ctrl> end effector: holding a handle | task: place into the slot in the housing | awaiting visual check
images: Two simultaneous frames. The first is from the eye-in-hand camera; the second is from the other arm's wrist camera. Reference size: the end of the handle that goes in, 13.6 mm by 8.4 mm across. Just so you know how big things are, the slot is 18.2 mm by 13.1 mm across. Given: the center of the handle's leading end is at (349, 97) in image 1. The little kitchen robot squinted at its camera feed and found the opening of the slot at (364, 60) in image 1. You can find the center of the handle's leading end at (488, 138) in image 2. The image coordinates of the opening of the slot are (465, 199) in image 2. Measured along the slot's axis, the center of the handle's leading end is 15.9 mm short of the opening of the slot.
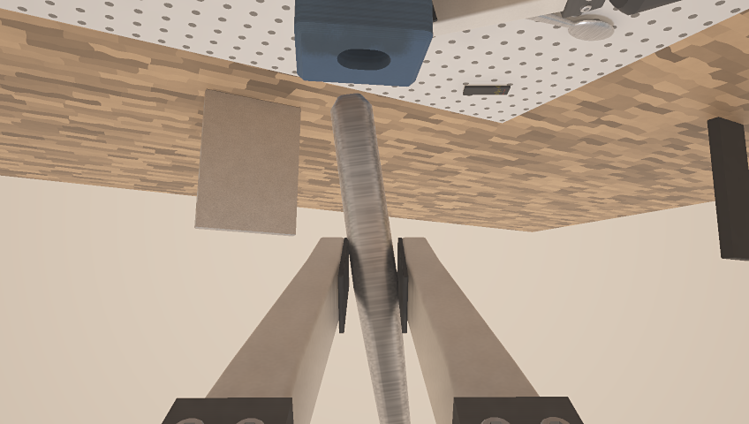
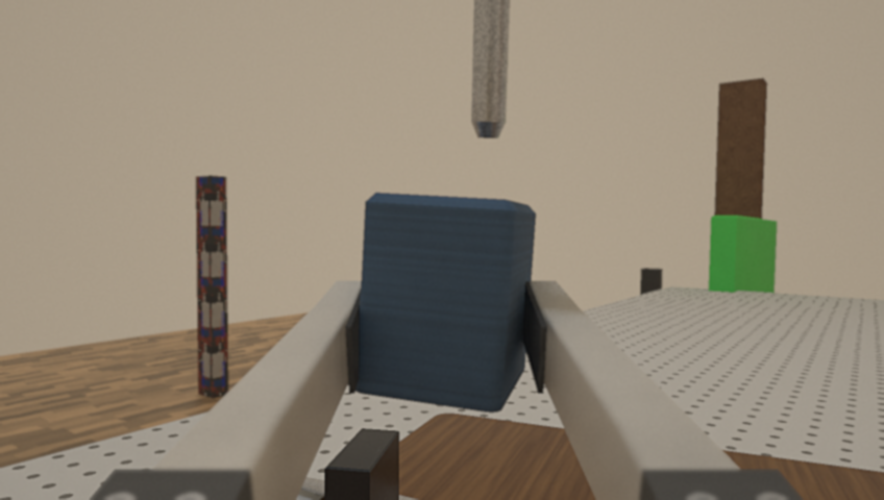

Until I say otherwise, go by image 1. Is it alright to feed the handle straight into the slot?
No. Swing the handle's rear end 8° left, pivoting on its leading end. Turn it 7° clockwise, as seen from its rear end. Shift the handle 4.6 mm right and 4.2 mm away from the camera. Then guide it straight in.
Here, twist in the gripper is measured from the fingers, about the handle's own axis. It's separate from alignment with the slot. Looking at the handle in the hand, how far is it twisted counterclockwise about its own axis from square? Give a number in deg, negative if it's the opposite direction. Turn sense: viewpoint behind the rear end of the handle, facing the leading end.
0
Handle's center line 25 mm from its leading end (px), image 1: (359, 171)
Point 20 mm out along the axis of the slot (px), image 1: (363, 114)
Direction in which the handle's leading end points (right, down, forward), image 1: [-0.14, -0.97, 0.19]
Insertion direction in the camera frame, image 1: [0.00, -0.97, 0.22]
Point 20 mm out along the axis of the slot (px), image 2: (470, 118)
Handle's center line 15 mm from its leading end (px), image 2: (490, 76)
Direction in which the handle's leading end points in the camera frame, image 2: [-0.01, 0.98, 0.21]
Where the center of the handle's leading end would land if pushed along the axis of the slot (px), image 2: (484, 201)
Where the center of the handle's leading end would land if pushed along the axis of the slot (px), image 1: (350, 52)
